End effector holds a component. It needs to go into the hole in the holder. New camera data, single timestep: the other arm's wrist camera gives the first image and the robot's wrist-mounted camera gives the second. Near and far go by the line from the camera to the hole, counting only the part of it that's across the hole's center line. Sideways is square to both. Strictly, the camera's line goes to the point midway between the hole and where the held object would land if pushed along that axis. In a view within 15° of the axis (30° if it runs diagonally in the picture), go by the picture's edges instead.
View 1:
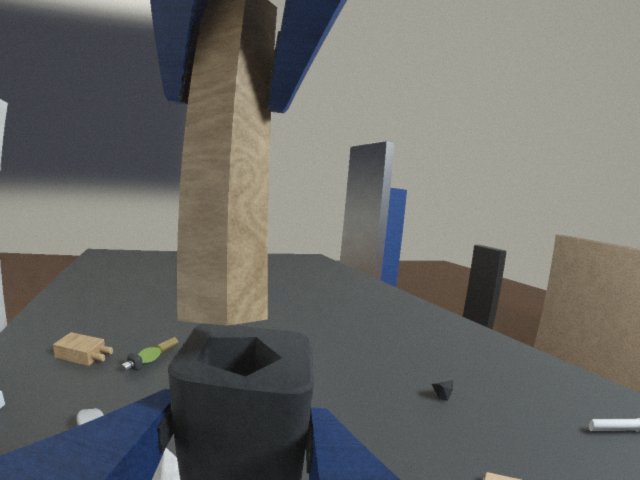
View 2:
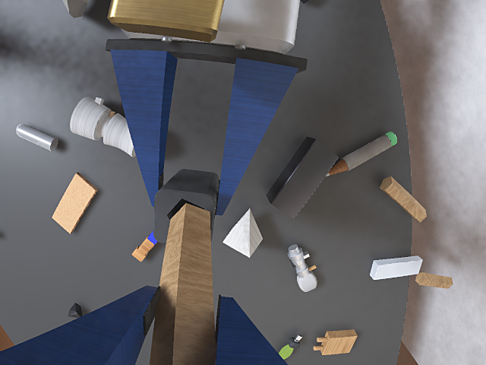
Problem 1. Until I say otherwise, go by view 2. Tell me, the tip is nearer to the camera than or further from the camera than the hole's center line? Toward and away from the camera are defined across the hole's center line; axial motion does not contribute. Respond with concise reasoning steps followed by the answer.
View 2: tip at (191, 220), hole at (186, 217)
View 1: tip at (221, 318), hole at (237, 353)
Let g be the gap along the axis, d the offset away from view 2's camera, and s the offset to the right in view 2
s ≈ 2.8 mm
In view 2 it looks 0.4 mm out along the axis: 0.35 g + 0.93 d - 0.03 s = 0.4
In view 1 it looks 7.2 mm out along the axis: 0.88 g + 0.43 d + 0.19 s = 7.2
Solving: g = 9.0 mm, d = -2.9 mm
Answer: nearer

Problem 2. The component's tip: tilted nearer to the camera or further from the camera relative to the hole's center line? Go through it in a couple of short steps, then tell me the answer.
If it were straight, the component would be seen about 21° from end-on
It's seen about 34° from end-on
Its back end leans 34 - 21 = 13° further from the camera, so its tip points nearer to the camera
Answer: nearer

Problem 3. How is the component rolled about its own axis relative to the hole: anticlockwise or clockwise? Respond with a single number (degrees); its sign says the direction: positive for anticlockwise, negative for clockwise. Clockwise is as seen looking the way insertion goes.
0

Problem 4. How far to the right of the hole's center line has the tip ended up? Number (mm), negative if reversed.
+2.8

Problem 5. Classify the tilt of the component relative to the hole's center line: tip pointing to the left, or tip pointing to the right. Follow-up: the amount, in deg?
left, 9°

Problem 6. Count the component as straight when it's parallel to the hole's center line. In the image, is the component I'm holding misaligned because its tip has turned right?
No
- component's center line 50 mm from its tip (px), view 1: (229, 94)
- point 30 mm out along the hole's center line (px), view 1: (245, 219)
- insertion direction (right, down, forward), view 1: [-0.11, 0.98, 0.16]
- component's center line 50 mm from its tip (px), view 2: (187, 308)
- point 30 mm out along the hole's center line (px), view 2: (176, 242)
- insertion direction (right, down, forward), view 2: [-0.05, -0.20, 0.98]
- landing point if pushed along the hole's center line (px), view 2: (194, 214)
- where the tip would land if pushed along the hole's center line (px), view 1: (220, 355)

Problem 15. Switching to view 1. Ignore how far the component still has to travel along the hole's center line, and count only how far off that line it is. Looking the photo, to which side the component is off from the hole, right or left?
Left
